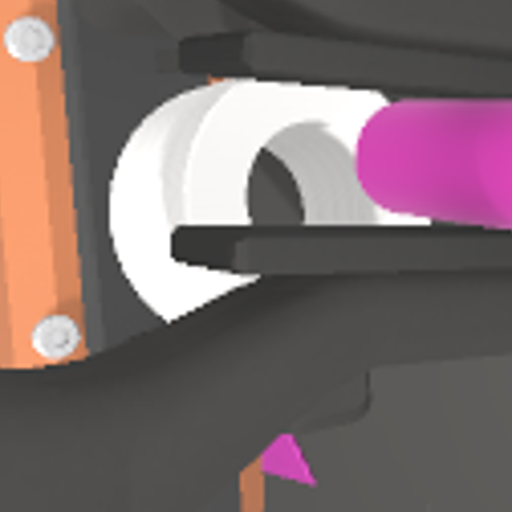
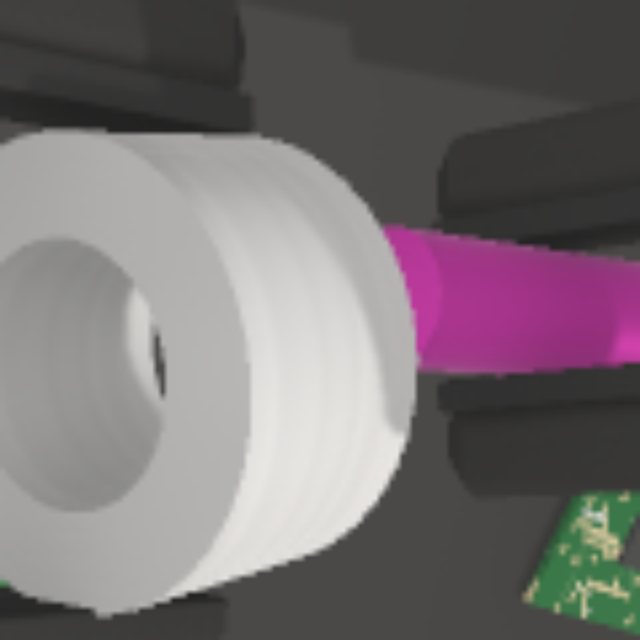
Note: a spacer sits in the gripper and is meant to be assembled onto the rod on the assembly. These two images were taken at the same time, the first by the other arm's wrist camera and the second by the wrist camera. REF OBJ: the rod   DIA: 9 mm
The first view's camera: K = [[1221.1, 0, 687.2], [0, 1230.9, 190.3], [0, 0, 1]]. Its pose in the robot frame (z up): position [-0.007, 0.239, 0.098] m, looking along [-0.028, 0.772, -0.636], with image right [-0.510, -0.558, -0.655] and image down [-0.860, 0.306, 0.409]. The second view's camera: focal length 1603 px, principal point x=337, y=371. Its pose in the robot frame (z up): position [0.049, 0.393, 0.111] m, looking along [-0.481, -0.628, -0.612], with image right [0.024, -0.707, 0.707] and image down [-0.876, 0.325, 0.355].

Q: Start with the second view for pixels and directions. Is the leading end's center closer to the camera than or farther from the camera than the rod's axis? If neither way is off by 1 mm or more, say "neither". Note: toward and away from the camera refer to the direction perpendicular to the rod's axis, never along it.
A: closer
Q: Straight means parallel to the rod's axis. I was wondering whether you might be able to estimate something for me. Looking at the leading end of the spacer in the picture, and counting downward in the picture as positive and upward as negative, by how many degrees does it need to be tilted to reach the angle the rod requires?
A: +7°
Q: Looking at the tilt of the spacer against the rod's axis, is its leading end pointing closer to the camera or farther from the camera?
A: farther
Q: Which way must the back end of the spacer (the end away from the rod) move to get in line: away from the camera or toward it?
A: Away from the camera
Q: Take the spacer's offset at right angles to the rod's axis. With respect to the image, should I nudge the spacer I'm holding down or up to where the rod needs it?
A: up
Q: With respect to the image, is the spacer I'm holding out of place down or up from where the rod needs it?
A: down
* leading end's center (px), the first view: x=319, y=199
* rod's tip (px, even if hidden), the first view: x=397, y=157
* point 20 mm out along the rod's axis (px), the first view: x=297, y=150
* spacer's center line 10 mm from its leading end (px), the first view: x=260, y=209
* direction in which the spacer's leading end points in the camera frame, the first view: [0.75, -0.09, -0.66]
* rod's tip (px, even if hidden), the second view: x=369, y=295
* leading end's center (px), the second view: x=242, y=350
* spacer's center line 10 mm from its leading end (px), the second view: x=118, y=368
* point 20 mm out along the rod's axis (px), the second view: x=112, y=270
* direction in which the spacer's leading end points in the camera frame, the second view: [0.59, -0.10, 0.80]
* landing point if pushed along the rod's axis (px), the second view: x=386, y=359
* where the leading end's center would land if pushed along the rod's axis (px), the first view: x=381, y=208
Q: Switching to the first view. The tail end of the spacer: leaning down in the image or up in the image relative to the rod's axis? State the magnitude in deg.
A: down, 9°
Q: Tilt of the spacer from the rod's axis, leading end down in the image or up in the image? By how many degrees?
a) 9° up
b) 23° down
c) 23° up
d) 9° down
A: a
